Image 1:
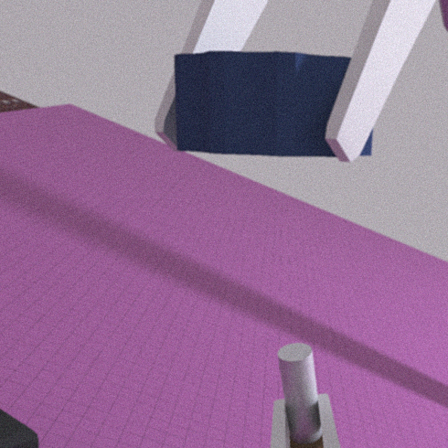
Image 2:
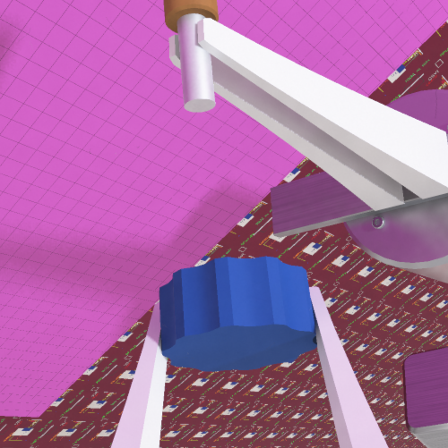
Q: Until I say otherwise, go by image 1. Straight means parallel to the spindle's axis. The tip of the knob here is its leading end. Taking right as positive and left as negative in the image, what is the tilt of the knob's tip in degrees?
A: -9°
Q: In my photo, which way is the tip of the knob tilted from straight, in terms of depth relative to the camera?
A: Toward the camera
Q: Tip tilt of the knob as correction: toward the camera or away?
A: As correction, the tip should be tilted 11° away from the camera.
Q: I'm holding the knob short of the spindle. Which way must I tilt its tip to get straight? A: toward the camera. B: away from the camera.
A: B
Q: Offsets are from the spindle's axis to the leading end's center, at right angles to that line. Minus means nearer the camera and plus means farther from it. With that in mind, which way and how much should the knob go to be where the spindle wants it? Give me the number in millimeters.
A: +4.5 mm
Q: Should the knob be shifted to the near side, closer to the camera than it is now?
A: No
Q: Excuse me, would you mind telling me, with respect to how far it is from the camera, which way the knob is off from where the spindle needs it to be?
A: Too near the camera
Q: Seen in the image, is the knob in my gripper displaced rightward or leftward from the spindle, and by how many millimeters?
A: Rightward, 1.1 mm
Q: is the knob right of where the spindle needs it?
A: yes
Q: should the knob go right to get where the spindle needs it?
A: no
